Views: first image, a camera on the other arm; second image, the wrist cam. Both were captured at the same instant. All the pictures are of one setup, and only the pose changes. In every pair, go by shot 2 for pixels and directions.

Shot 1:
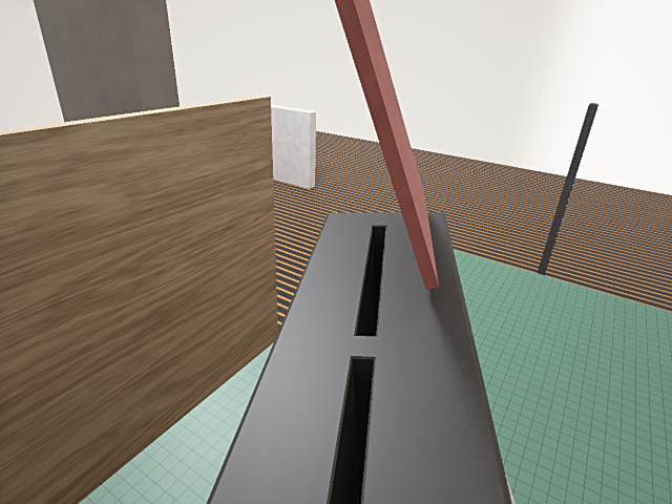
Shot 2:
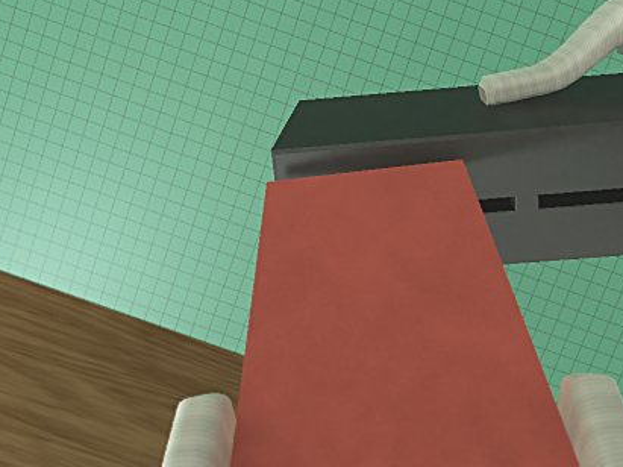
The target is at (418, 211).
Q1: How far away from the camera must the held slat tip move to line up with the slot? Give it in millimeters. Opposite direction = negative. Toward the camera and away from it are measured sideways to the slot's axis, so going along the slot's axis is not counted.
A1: 12.2

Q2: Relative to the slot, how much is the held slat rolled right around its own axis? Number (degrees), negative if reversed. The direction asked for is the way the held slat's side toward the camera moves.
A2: -1

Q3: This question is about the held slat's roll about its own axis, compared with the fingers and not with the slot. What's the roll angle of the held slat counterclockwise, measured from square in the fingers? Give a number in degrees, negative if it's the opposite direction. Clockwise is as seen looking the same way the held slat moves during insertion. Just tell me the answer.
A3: 1

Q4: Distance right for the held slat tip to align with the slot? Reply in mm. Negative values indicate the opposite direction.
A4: 12.3

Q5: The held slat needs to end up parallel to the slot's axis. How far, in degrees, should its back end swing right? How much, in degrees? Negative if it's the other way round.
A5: -3

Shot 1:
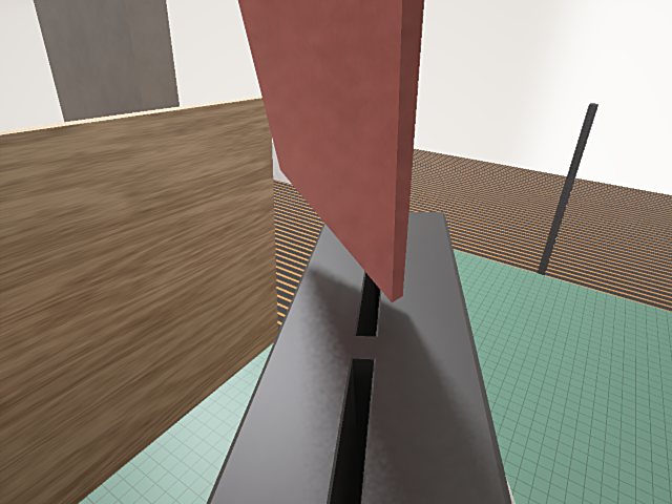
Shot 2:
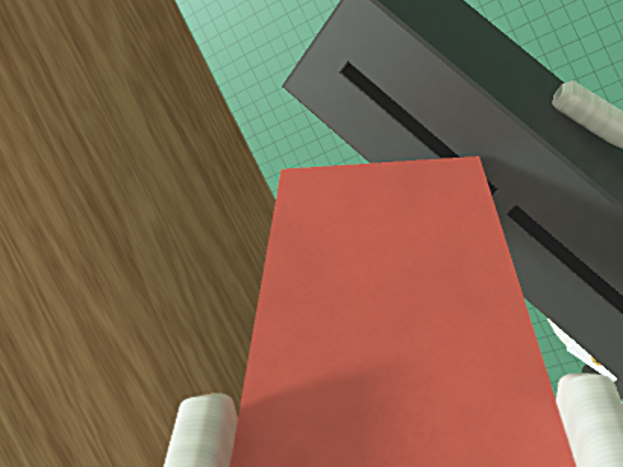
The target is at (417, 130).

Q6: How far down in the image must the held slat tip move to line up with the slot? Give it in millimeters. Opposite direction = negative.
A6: -6.7

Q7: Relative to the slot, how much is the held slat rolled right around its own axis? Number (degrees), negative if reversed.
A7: -38

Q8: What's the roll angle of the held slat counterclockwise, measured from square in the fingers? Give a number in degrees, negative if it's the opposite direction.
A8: 0

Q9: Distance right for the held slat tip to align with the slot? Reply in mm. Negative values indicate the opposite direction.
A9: 6.2

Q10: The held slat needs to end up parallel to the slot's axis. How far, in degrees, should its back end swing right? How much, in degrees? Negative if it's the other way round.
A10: -21

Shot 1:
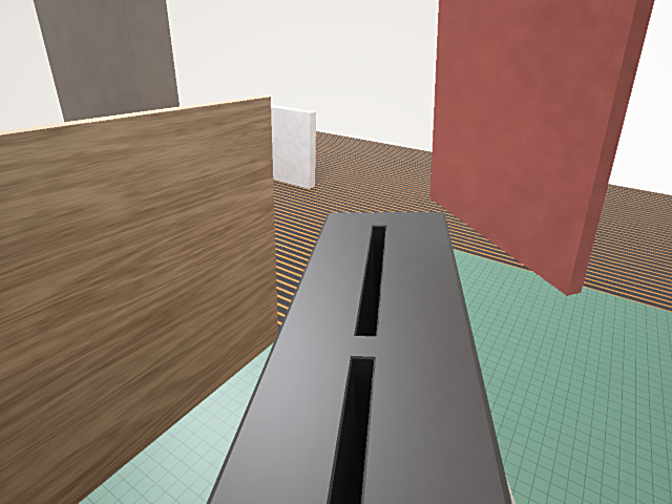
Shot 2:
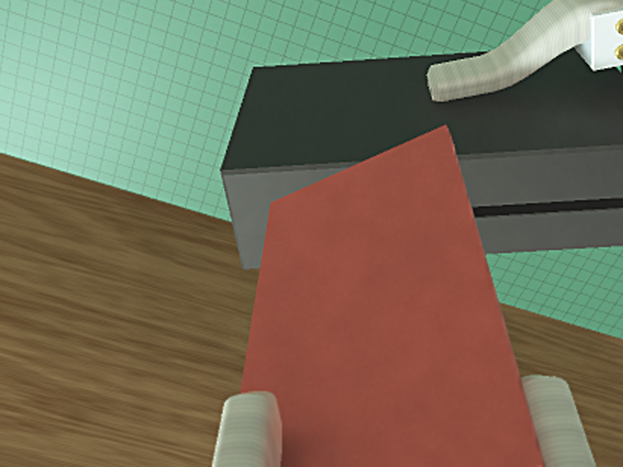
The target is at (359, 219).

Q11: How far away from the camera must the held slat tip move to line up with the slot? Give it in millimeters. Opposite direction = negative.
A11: 24.3

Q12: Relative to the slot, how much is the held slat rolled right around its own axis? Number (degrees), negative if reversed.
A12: -24

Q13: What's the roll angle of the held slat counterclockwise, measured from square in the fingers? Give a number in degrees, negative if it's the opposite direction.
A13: 24

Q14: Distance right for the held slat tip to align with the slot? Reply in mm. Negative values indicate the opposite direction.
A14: 0.3

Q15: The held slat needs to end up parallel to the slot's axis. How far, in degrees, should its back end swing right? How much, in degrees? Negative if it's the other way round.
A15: -1

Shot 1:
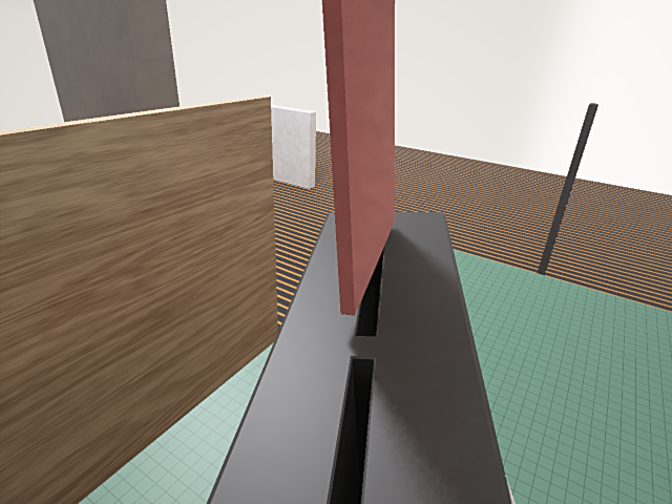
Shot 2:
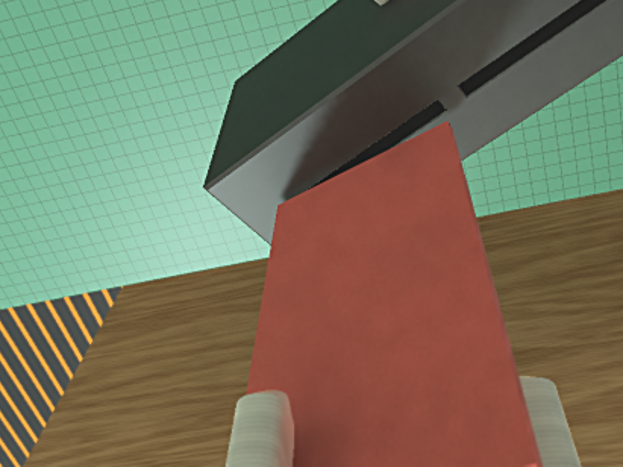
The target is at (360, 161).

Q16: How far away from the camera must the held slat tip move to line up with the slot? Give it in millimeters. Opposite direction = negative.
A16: -0.1

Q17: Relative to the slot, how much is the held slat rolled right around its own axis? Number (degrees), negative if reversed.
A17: 7

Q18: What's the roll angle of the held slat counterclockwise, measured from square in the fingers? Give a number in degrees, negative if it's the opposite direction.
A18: 27

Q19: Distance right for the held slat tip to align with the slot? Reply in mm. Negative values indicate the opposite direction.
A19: -0.1

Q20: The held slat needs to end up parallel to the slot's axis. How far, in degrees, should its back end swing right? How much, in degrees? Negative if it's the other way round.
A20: 2

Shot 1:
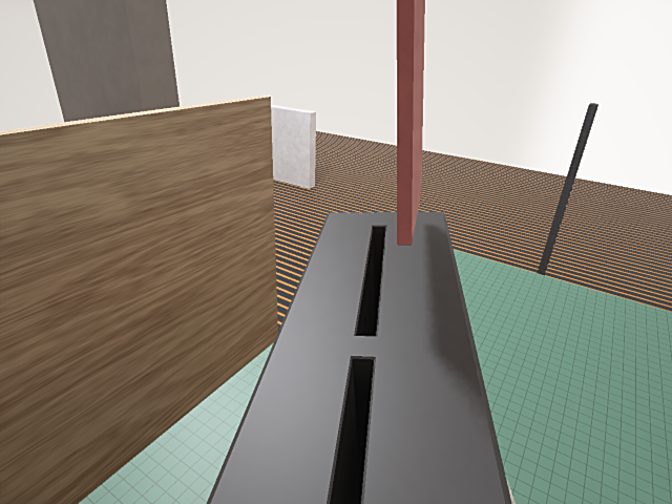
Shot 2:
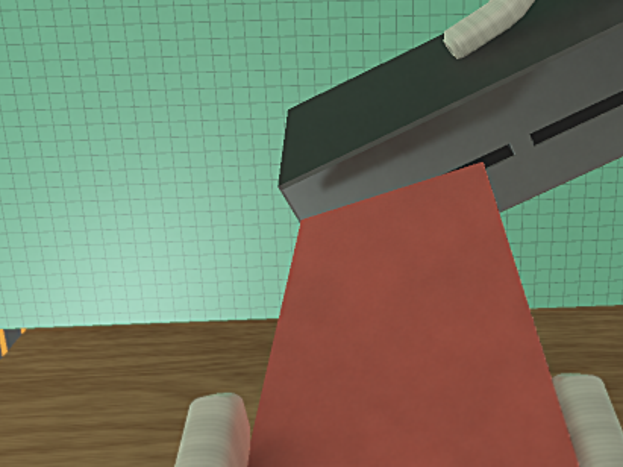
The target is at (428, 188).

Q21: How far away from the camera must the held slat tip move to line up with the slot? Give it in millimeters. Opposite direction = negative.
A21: 7.2

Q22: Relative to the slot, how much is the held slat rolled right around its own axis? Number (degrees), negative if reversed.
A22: 4

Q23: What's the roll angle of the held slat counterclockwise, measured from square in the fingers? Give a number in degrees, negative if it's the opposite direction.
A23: 17

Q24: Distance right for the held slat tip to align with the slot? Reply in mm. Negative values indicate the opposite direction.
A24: 9.7

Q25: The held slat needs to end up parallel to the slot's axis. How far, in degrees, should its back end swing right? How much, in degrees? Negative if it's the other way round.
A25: 7

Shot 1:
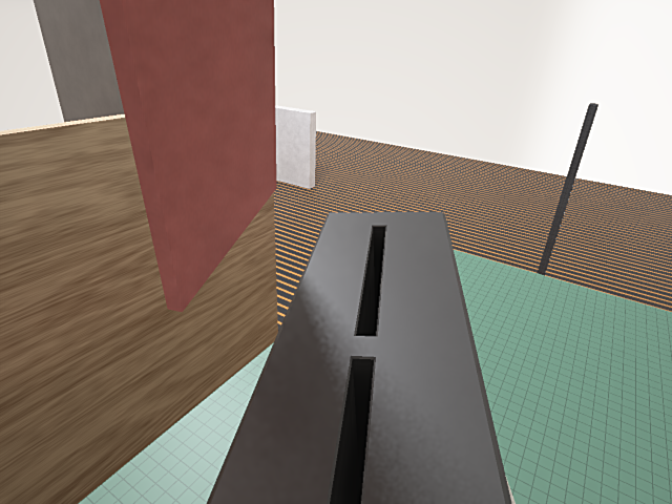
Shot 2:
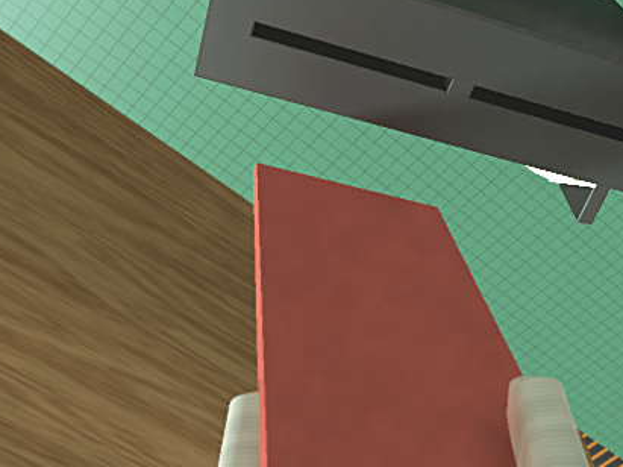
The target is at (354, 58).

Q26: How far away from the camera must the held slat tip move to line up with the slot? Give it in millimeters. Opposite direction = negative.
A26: -30.2

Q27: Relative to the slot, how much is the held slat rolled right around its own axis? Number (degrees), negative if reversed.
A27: 4

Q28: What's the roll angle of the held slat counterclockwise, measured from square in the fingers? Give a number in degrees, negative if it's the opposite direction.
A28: -26

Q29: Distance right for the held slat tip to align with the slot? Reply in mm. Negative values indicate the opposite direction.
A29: 0.9

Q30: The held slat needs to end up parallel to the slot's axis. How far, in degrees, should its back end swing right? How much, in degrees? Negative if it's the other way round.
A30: -9
